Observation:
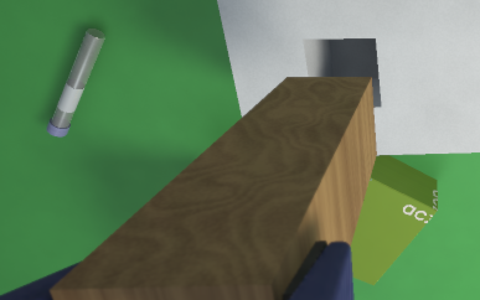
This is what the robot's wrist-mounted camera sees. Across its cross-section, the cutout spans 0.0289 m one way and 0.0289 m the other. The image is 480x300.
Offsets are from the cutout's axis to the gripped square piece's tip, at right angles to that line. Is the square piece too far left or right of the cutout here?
right

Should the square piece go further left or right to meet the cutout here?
left

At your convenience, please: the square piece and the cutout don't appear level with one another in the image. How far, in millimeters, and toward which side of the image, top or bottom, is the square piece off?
Toward the bottom, 4.3 mm

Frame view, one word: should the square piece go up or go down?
up
